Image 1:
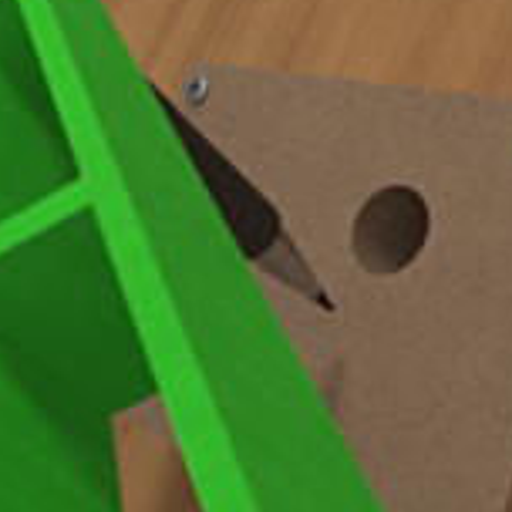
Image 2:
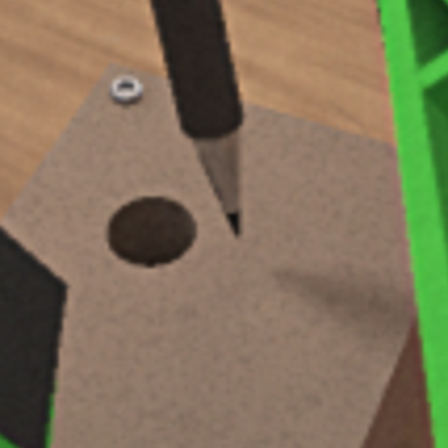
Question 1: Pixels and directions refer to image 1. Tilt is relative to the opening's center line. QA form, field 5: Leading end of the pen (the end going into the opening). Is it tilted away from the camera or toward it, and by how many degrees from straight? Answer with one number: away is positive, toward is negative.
4°
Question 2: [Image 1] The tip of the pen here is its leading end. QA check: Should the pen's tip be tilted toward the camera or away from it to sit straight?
The tip should be tilted 4° toward the camera.
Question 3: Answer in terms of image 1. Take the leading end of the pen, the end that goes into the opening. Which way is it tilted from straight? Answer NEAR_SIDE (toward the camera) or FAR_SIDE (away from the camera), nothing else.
FAR_SIDE
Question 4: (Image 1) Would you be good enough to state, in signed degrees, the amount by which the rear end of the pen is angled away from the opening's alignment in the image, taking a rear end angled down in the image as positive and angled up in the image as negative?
-13°
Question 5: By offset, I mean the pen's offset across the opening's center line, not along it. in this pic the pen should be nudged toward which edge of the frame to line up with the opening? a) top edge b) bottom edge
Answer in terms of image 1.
a
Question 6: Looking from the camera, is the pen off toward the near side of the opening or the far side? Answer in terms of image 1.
Near side
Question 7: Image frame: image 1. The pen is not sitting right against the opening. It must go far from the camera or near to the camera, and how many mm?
Far from the camera, by 2 mm.
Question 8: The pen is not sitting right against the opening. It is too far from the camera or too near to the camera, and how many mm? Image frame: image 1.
Too near to the camera, by 2 mm.
